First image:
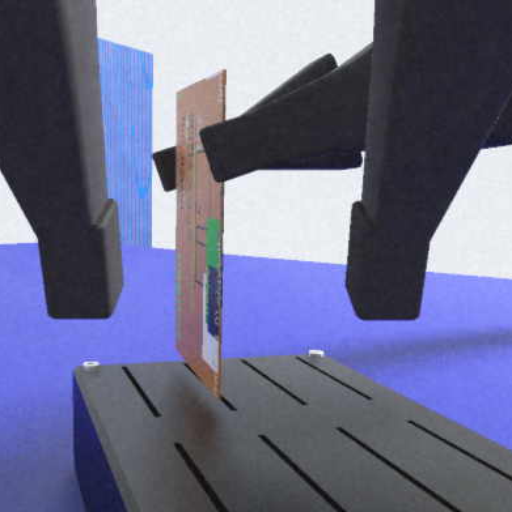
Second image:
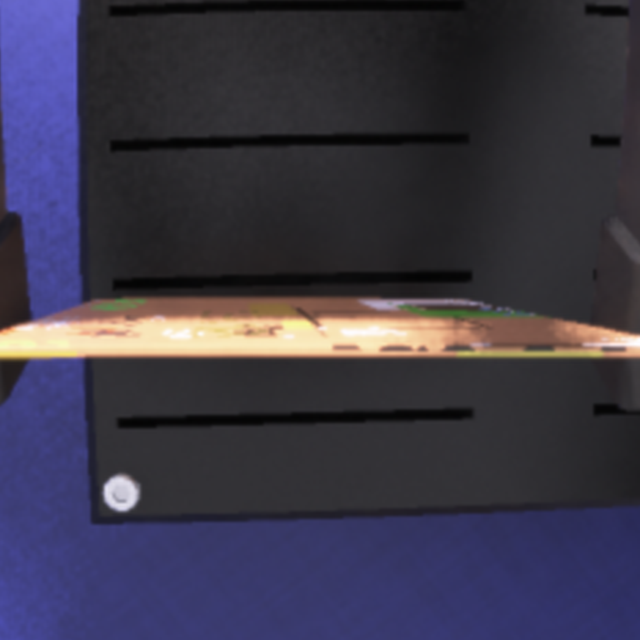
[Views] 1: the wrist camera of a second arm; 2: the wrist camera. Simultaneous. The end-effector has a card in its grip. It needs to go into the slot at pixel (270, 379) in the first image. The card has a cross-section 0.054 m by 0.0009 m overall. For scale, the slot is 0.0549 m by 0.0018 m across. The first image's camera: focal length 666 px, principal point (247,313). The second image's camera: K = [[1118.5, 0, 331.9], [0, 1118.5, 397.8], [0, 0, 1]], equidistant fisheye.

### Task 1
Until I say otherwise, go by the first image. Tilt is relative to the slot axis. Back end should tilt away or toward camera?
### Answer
away
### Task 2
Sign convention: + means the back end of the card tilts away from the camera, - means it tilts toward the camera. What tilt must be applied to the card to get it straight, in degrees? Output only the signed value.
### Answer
+2
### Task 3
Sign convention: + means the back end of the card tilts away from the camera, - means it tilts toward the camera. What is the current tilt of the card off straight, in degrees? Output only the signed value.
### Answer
-2
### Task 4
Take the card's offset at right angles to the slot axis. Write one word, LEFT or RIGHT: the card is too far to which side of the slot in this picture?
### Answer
LEFT
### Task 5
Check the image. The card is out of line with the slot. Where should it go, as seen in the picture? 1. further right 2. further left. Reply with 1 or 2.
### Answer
1
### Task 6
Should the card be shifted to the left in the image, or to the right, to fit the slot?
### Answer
It should be shifted to the right.
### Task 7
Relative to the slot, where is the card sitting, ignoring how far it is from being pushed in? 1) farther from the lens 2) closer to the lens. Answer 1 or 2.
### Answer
2
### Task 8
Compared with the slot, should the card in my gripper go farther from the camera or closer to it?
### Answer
It should go farther from the camera.
